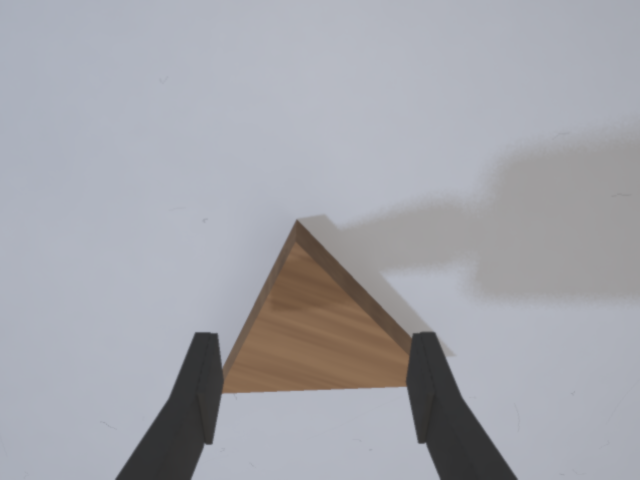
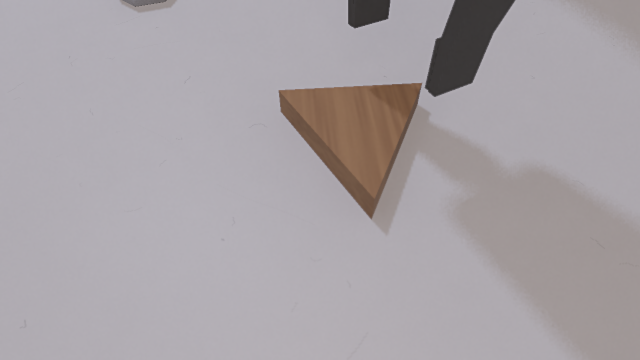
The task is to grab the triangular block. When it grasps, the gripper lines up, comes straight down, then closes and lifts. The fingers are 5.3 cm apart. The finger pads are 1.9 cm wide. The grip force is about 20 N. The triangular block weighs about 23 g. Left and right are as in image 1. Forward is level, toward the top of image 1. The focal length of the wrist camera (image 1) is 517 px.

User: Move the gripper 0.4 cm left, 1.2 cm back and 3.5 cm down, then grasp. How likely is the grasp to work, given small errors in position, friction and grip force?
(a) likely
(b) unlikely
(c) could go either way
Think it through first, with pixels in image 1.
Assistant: Open fingertips: [229, 310] and [379, 310]
Their height above the table: 0.7 cm
Way in: a finger hits the triangular block at [382, 327].
Answer: b
